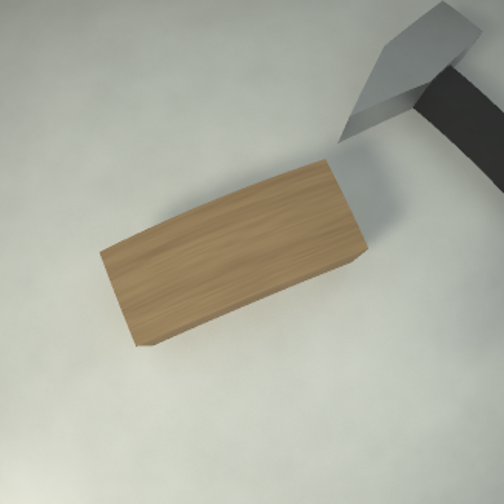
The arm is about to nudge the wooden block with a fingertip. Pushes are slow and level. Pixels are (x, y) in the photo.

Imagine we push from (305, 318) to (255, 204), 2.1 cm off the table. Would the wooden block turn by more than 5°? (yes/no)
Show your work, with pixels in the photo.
In the photo, it goes mostly up.
The center of mass is at (233, 254).
The push's line passes right of the center of mass.
Pushing up, right of the center of mass, turns it counterclockwise.
Answer: yes
